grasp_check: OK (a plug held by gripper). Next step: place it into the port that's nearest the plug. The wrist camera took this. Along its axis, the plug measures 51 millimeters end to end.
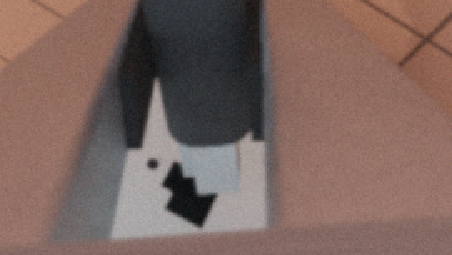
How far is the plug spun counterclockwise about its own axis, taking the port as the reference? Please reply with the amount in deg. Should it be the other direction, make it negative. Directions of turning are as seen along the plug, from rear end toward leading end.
23
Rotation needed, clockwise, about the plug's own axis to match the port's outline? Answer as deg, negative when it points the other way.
23
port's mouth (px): [197, 189]
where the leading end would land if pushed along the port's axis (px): [202, 185]
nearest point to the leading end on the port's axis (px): [214, 165]
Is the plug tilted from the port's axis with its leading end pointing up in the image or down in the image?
down
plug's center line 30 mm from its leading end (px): [201, 40]
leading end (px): [219, 162]
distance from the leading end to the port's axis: 1.0 mm
